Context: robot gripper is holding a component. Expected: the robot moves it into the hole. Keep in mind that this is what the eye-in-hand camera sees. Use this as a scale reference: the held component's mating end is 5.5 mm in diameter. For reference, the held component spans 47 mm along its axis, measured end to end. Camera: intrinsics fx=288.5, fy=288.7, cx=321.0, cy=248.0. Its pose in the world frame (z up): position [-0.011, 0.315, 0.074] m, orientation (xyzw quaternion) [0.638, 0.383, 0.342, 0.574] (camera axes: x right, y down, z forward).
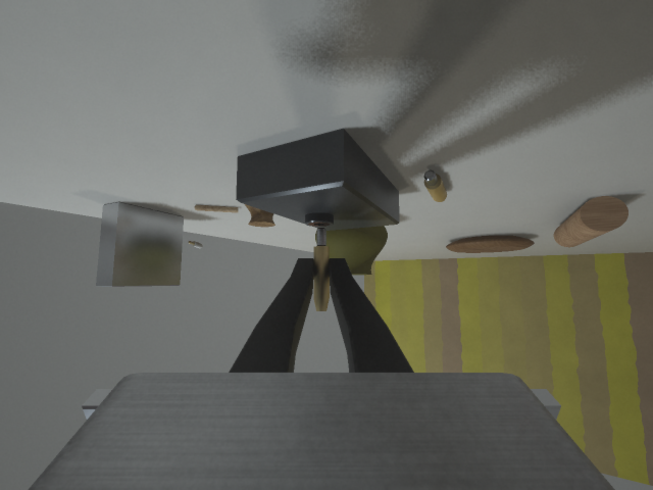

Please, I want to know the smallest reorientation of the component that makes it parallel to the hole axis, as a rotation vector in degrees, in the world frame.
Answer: [1, 1, 0]

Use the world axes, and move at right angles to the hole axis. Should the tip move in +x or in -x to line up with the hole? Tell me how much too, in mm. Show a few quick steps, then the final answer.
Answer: Move right ≈ -1.3 mm, along [0.48, 0.88, 0.00]
Move away from the camera ≈ -6.1 mm, along [0.88, -0.48, 0.00]
x: -1.3 × 0.48 + -6.1 × 0.88 = -6.0 mm
Answer: 6.0 mm -x

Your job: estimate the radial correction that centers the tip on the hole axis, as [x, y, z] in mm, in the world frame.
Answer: [-6.0, 1.8, 0.0]

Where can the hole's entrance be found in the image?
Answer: (319, 224)

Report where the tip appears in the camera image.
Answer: (321, 228)

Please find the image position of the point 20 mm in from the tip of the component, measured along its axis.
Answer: (321, 262)

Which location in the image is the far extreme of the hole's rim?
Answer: (319, 225)

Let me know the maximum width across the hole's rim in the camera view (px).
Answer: 11

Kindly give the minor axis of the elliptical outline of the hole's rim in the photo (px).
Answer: 2

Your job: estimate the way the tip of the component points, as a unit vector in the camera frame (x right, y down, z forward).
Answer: [0.00, -0.99, 0.13]

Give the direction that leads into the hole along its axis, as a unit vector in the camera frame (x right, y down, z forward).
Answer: [0.00, -0.99, 0.11]

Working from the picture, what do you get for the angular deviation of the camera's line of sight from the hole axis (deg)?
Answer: 79

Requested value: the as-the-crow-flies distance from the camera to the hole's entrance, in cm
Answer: 16.1 cm

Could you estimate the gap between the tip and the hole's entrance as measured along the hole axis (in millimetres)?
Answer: 1.1

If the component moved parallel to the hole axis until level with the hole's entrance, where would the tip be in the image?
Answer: (321, 226)
